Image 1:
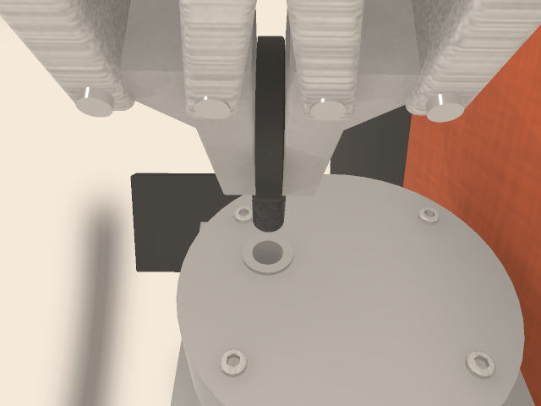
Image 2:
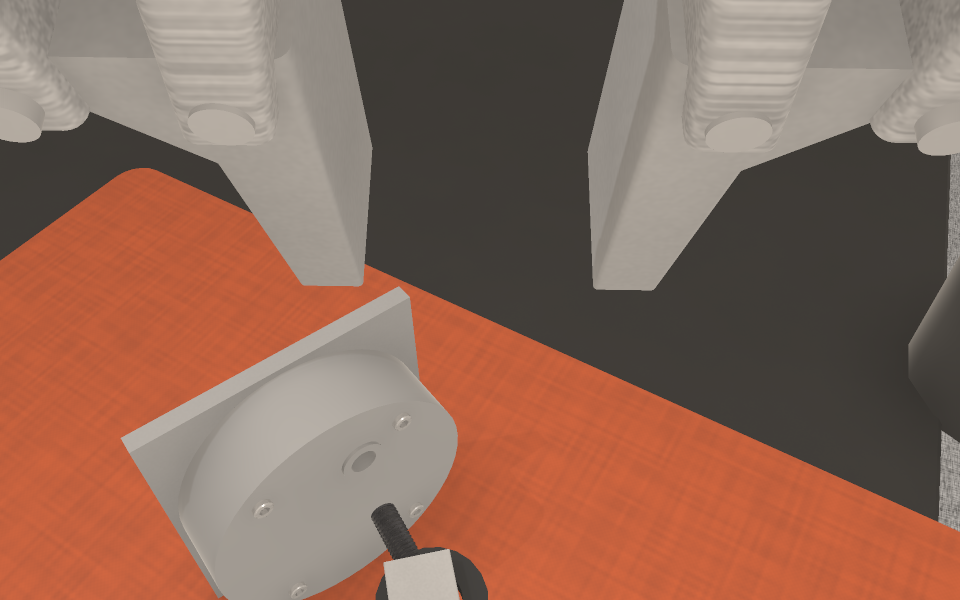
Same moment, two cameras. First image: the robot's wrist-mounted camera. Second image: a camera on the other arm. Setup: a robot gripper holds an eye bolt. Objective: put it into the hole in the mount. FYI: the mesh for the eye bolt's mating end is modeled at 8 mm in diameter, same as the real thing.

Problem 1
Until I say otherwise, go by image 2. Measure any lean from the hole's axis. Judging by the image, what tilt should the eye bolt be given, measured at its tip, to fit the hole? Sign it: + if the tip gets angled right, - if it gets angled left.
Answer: -8°
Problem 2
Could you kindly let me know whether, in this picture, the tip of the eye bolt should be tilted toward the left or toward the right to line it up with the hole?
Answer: The tip should be tilted toward the left.
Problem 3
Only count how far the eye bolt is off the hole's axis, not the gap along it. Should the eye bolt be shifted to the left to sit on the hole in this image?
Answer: No
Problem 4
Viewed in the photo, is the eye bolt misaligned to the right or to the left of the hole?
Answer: Left
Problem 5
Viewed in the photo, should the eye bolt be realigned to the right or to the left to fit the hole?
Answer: Right
